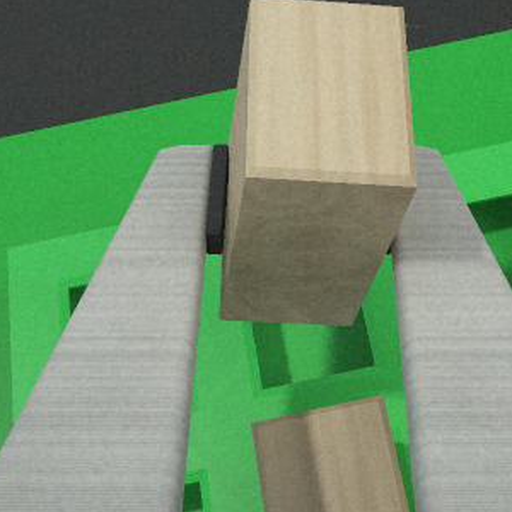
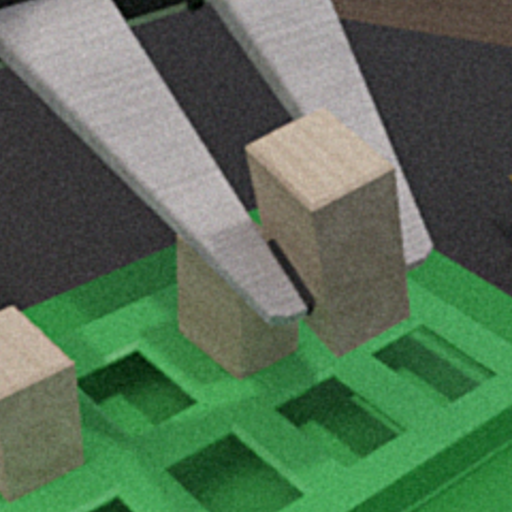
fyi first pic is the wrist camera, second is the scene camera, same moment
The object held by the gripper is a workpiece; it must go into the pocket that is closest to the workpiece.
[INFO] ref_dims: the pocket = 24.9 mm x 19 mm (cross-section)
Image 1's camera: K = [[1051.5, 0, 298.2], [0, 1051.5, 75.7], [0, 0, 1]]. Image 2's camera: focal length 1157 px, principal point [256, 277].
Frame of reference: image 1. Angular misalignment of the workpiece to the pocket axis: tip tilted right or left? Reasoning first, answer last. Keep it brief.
Tip at [285, 244]
30 mm back along its center line: [314, 140]
If it were straight, that would be at [256, 149]
The difference has a component of 58.8 px right
At about 8.25 px/mm, that's 58.8 / 8.25 = 7.1 mm
Its back end leans asin(7.1 / 30) = 14° that way, so its tip points left
So: left

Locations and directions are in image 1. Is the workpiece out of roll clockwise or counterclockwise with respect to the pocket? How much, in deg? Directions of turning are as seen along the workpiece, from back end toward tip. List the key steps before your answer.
Across its tip, its midline runs from [228, 241] to [341, 247]
Matched to the pocket, that would run from [228, 251] to [340, 238]
So it's rolled about 10° clockwise
So: 10 degrees clockwise

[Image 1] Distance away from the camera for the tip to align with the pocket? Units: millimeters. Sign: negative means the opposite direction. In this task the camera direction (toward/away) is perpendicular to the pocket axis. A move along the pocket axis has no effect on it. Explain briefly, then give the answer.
Image 1: tip at [285, 244], pocket at [304, 304]
Image 2: tip at [342, 306], pocket at [339, 416]
Let g be the gap along the axis, d the offset away from image 1's camera, and s the offset to the right in image 1
s ≈ -0.2 mm
In image 1 it looks 8.9 mm out along the axis: 0.35 g + 0.94 d = 8.9
In image 2 it looks 23.2 mm out along the axis: 0.73 g - 0.42 d - 0.54 s = 23.2
Solving: g = 30.5 mm, d = -1.9 mm
So: 1.9
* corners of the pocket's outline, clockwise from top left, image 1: [239, 249], [344, 226], [374, 363], [261, 388]
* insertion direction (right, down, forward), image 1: [0.11, 0.52, 0.85]
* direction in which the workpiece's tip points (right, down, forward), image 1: [-0.13, 0.56, 0.82]
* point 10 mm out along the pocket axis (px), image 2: [342, 383]
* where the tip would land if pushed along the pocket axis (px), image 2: [334, 412]
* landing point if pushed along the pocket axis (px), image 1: [306, 314]
